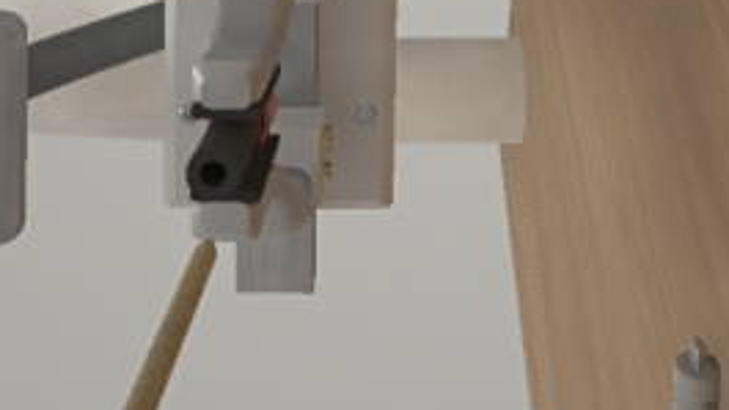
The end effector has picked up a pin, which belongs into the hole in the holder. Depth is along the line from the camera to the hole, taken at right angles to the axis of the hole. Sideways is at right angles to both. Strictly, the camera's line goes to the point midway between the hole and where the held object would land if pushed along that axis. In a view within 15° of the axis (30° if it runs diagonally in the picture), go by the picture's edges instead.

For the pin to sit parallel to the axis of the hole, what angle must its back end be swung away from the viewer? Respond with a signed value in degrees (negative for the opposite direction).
0
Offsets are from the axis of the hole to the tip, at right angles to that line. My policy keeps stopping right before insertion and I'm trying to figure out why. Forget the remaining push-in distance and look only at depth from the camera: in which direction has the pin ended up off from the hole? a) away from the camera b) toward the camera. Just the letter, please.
b
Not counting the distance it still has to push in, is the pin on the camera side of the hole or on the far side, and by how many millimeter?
On the camera side, 3 mm.
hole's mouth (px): (212, 174)
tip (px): (211, 239)
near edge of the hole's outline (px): (218, 161)
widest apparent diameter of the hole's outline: 28 px
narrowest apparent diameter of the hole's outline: 27 px
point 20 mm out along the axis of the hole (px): (189, 223)
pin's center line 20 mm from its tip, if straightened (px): (182, 309)
